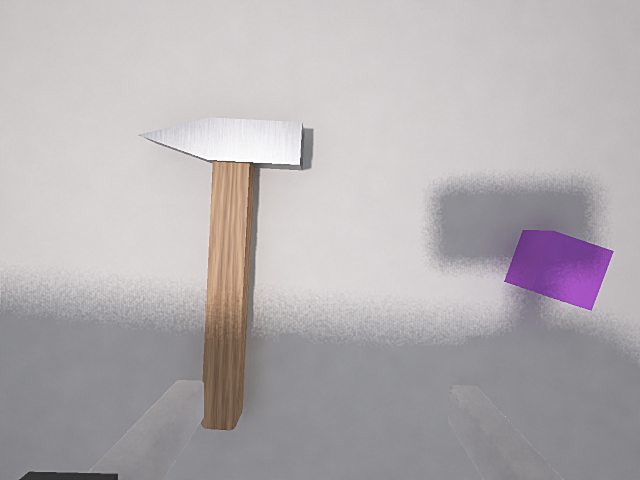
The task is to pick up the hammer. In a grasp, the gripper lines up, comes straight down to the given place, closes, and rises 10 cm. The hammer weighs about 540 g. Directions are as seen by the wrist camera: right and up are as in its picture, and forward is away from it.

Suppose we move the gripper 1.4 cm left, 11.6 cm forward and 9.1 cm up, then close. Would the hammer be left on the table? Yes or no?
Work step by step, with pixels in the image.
Open fingertips: (231, 203) and (374, 205)
Their height above the table: 0.9 cm
Way in: a finger hits the hammer at (227, 193).
Answer: Yes
